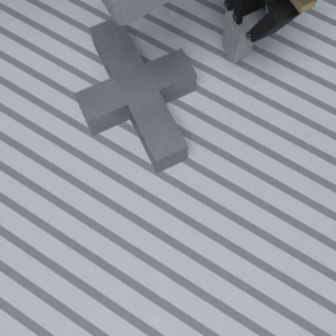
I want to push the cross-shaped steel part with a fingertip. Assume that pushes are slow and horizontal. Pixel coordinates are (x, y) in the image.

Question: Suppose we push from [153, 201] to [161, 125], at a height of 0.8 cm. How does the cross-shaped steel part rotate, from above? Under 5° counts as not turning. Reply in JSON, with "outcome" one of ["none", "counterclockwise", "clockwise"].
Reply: {"outcome": "counterclockwise"}
